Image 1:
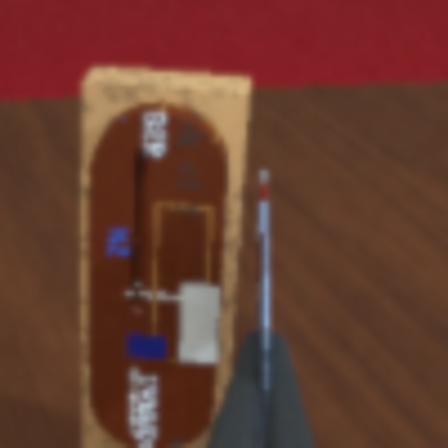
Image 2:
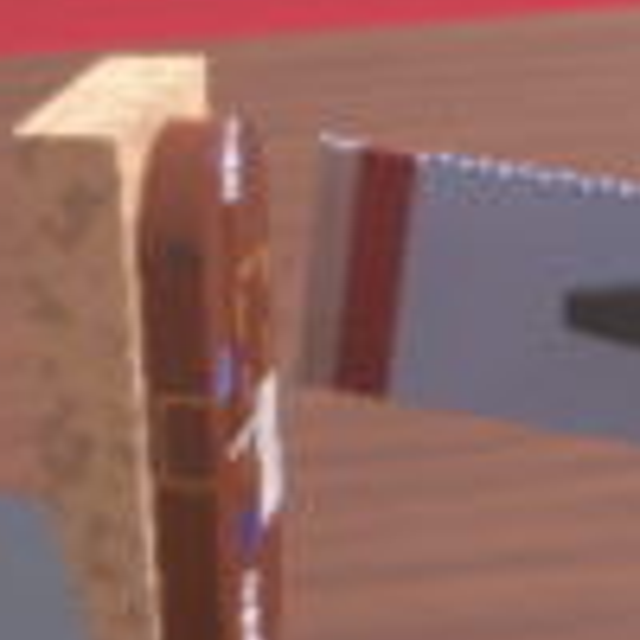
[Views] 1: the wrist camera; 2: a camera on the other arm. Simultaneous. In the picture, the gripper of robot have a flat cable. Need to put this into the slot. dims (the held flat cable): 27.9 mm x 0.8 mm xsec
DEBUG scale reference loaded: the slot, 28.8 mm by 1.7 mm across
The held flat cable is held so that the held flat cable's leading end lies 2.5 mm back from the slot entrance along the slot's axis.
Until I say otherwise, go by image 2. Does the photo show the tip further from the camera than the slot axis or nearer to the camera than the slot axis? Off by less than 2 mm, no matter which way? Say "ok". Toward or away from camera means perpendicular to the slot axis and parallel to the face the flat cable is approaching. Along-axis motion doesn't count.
further
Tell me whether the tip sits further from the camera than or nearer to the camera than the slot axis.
further
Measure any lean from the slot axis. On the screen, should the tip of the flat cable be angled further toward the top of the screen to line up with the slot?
No
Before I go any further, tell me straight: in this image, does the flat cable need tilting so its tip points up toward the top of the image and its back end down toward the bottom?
No
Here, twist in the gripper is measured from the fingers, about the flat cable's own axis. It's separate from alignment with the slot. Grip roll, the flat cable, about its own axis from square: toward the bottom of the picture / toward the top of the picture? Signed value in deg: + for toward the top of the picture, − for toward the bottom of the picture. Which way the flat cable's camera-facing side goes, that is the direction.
0
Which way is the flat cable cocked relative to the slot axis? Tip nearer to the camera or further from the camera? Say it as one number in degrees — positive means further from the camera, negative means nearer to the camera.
-5
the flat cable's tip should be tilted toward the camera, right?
no
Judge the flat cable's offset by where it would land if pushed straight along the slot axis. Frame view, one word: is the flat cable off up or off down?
up
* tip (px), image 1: [260, 244]
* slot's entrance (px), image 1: [138, 232]
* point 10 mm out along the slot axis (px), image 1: [129, 258]
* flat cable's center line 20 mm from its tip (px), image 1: [261, 317]
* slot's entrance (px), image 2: [233, 339]
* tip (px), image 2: [308, 264]
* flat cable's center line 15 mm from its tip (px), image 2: [449, 288]
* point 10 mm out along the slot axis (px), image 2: [333, 345]
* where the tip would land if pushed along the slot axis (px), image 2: [285, 263]
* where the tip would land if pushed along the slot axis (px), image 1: [260, 238]
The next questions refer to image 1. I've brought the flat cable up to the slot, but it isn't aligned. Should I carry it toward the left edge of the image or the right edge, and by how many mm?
The left edge, 20.2 mm
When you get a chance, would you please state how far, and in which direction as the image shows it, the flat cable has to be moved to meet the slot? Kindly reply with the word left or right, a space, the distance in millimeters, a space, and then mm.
left 20.2 mm
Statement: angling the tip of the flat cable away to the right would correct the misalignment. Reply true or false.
true
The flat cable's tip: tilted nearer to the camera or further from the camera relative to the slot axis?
nearer
